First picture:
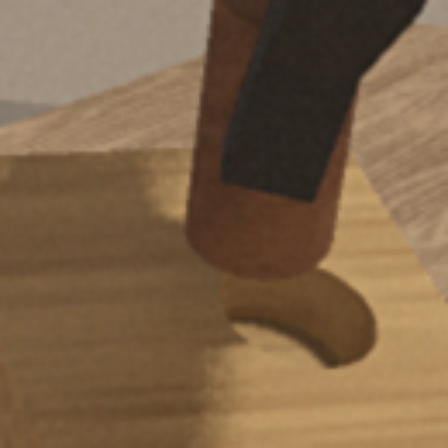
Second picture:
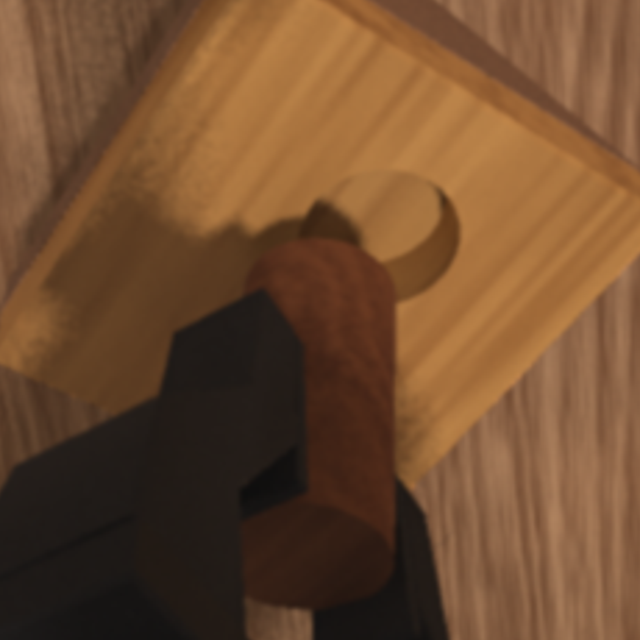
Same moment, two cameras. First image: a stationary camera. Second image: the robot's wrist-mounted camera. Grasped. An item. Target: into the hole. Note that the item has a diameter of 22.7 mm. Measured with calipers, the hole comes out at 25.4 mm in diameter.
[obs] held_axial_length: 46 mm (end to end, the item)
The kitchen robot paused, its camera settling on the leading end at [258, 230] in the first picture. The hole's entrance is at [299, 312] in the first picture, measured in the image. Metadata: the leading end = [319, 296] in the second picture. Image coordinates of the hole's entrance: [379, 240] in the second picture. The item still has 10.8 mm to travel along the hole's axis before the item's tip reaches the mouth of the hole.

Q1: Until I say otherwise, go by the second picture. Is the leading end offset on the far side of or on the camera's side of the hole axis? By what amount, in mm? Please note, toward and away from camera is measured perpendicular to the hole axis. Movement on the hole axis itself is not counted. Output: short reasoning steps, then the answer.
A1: The second picture: leading end at [319, 296], hole at [379, 240]
The first picture: leading end at [258, 230], hole at [299, 312]
Let g be the gap along the axis, d the offset away from the second picture's camera, and s the offset to the right in the second picture
s ≈ -10.5 mm
In the second picture it looks 5.9 mm out along the axis: 0.56 g + 0.83 d + 0.04 s = 5.9
In the first picture it looks 9.1 mm out along the axis: 0.8 g - 0.6 d - 0.07 s = 9.1
Solving: g = 10.7 mm, d = 0.4 mm
Final answer: 0.4 mm to the far side
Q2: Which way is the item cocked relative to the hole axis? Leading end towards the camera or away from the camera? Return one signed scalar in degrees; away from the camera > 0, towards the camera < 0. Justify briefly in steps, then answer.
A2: Leading end at [319, 296]
30 mm back along its center line: [307, 455]
If it were straight, that would be at [340, 433]
The difference has a component of 19.1 px away from the camera
At about 5.74 px/mm, that's 19.1 / 5.74 = 3.3 mm
Its tail end leans asin(3.3 / 30) = 6° that way, so its leading end points towards the camera
Final answer: -6
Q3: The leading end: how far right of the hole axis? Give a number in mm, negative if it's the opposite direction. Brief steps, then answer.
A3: Leading end at [319, 296], hole at [379, 240]
Gap along the axis ≈ 10.8 mm
Pushed straight in, it lands at [313, 255]
Its miss has a component of 67.5 px left
Scale that way ≈ 6.45 px/mm
Offset = 67.5 / 6.45 = 10.5 mm
Final answer: -10.5
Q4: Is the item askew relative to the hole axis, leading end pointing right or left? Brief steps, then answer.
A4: Leading end at [319, 296]
30 mm back along its center line: [307, 455]
If it were straight, that would be at [340, 433]
The difference has a component of 37.5 px left
At about 7.77 px/mm, that's 37.5 / 7.77 = 4.8 mm
Its tail end leans asin(4.8 / 30) = 9° that way, so its leading end points right
Final answer: Right
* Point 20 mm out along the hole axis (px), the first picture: [340, 213]
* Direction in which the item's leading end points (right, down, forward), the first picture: [-0.03, 0.69, 0.72]
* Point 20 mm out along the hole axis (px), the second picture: [397, 318]
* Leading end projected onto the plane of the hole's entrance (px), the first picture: [237, 283]
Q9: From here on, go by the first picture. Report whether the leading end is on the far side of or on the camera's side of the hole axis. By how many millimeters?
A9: 1.0 mm to the far side
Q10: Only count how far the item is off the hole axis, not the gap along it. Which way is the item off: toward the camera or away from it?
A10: Away from the camera, 1.0 mm.
